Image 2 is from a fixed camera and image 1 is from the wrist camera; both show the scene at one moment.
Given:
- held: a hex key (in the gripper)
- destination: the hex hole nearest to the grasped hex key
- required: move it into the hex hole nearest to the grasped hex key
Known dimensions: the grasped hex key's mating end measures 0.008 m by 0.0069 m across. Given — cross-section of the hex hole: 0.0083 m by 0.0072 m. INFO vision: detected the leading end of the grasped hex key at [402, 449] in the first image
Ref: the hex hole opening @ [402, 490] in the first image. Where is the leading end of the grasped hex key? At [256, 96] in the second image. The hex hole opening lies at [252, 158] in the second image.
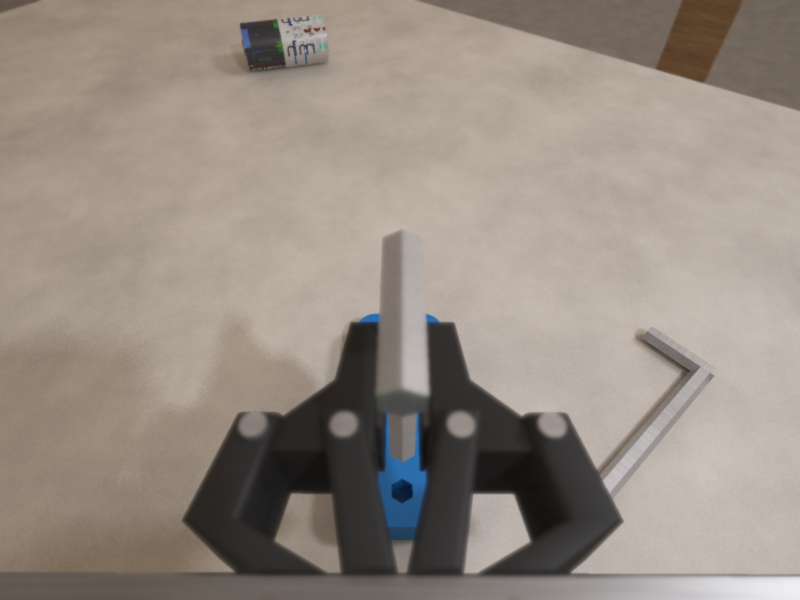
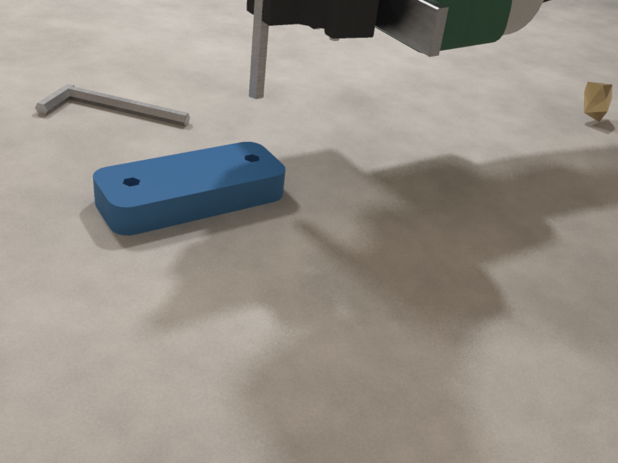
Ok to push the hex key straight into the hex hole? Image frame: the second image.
Yes. It's lined up and straight, so slide it straight in.
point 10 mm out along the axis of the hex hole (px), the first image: [402, 479]
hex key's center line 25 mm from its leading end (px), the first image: [402, 407]
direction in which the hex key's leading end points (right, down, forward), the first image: [0.00, 0.64, 0.76]
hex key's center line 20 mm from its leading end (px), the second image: [259, 55]
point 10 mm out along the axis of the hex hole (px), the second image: [253, 140]
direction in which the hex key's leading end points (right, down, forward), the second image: [-0.11, 0.82, 0.57]
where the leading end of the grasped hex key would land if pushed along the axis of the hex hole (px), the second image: [251, 158]
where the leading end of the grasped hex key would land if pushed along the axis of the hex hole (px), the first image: [402, 490]
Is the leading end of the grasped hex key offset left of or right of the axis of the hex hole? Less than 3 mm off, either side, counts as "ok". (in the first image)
ok
